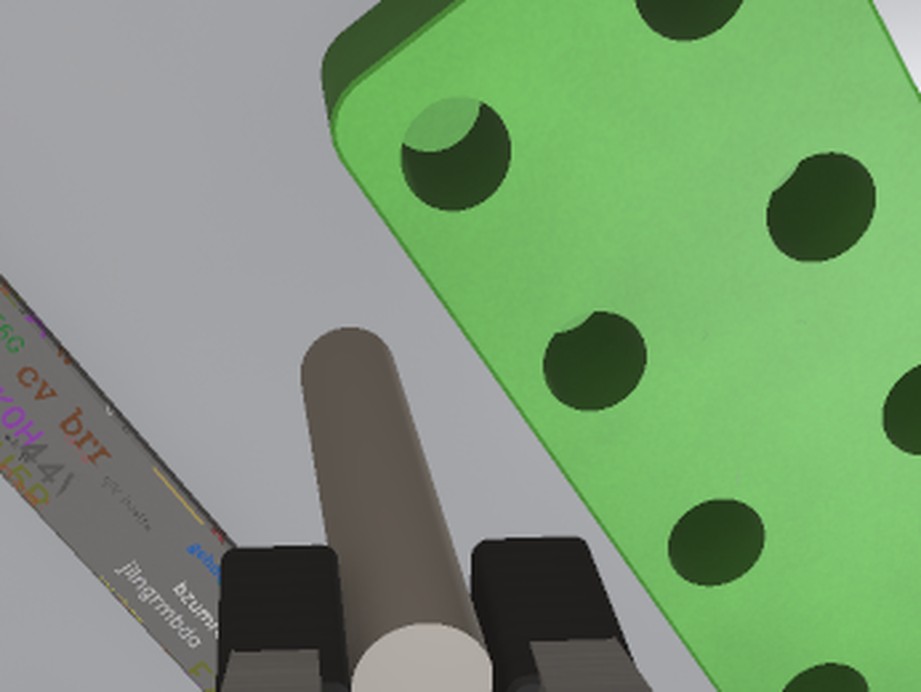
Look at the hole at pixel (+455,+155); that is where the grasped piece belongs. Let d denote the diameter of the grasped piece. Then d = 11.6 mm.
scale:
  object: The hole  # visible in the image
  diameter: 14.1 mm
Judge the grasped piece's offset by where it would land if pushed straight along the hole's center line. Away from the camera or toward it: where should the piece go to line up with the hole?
Toward it

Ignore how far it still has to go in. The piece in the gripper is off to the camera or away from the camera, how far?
Away from the camera, 15 mm.

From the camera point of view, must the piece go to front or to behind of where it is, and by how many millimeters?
To front, 15 mm

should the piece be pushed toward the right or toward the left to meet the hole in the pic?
toward the right

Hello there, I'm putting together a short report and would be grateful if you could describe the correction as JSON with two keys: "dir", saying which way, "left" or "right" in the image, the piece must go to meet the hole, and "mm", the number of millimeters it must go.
{"dir": "right", "mm": 20}

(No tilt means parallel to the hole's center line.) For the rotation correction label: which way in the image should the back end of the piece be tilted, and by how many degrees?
Left, 2°

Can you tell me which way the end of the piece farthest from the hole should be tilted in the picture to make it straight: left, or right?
Left

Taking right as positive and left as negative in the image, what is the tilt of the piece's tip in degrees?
-2°
